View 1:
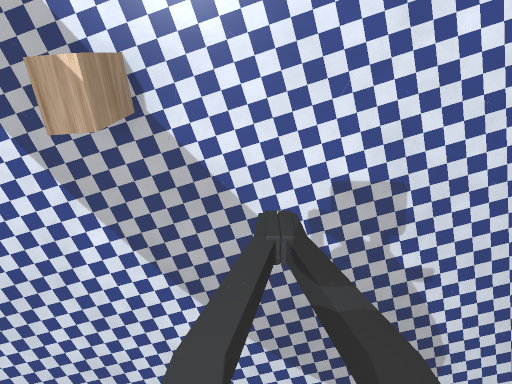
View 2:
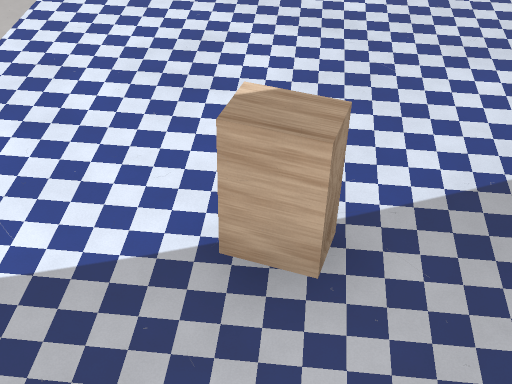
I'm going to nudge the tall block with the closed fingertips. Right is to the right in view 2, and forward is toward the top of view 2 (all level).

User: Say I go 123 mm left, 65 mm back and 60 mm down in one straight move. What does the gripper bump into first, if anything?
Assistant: Nothing
